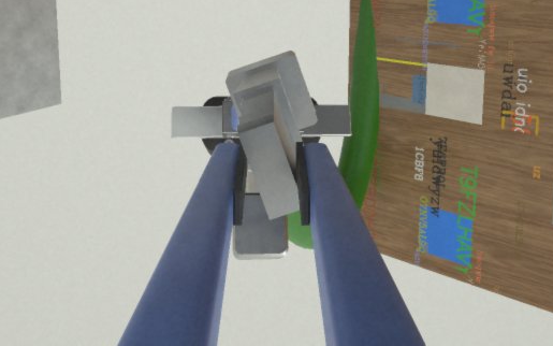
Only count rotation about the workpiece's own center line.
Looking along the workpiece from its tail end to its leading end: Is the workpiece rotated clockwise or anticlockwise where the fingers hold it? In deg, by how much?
Anticlockwise, 19°
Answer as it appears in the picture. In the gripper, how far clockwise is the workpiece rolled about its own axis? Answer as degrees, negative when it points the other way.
-19
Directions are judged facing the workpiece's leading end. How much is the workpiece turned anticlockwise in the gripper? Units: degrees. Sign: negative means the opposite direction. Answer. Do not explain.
-19
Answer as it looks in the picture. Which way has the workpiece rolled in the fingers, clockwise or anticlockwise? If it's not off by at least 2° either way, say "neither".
Anticlockwise
